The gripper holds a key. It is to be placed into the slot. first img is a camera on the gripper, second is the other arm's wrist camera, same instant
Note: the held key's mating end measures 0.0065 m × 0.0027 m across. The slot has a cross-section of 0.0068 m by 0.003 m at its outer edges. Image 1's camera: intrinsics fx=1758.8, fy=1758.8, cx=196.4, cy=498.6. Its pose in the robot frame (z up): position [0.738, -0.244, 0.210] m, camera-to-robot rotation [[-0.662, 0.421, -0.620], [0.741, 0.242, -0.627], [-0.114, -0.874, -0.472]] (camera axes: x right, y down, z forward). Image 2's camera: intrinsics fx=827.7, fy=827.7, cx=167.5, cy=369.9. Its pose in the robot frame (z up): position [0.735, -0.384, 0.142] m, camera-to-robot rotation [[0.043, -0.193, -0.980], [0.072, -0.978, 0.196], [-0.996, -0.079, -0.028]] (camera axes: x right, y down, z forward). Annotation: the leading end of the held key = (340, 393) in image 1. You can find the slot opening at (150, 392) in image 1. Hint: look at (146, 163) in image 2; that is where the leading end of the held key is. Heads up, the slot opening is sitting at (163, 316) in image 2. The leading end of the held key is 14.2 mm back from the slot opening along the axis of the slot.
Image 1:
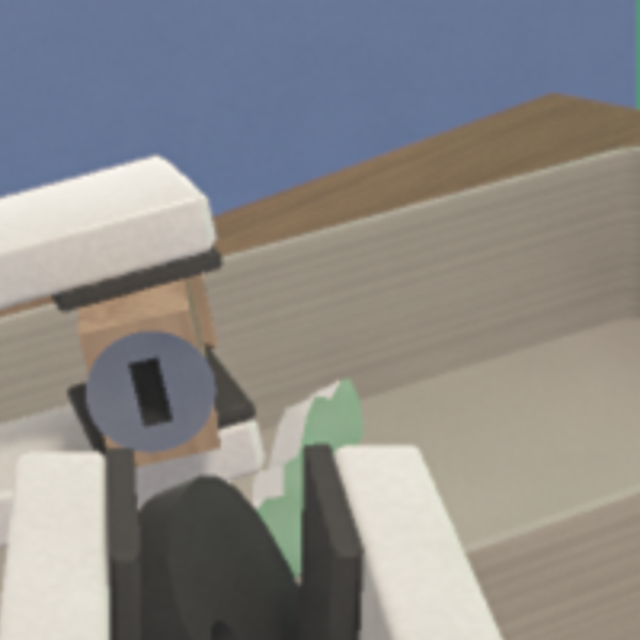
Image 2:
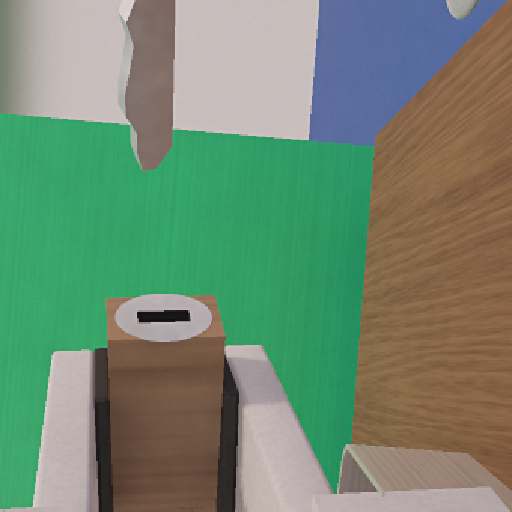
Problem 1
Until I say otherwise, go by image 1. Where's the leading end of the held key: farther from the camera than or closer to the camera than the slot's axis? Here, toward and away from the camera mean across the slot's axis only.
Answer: Closer

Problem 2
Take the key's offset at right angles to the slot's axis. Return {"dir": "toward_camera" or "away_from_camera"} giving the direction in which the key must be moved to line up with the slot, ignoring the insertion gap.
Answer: {"dir": "away_from_camera"}

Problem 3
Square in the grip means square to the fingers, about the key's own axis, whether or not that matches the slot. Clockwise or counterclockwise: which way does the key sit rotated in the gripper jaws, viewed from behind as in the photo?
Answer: Counterclockwise

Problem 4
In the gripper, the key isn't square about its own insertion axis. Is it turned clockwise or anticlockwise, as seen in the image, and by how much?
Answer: anticlockwise, 30°

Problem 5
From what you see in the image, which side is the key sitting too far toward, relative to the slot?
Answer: The right

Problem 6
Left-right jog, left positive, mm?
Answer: 17.0 mm

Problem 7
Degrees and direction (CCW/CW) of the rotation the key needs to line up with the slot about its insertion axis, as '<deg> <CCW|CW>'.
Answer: 17 CW

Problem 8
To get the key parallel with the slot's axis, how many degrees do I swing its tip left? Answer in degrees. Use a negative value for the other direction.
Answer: 19
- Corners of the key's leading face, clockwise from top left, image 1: (322, 389), (348, 378), (359, 397), (332, 408)
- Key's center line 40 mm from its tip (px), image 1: (225, 616)
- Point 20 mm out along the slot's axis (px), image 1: (157, 473)
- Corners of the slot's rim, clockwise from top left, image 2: (136, 311), (188, 310), (191, 321), (137, 323)
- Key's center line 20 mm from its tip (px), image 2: (145, 25)
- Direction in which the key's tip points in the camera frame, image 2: [-0.01, 0.61, 0.79]
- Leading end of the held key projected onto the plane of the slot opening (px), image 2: (146, 258)
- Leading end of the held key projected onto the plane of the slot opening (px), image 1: (321, 341)

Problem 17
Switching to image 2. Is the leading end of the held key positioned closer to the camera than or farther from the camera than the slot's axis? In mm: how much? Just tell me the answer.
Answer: Farther, 16.9 mm
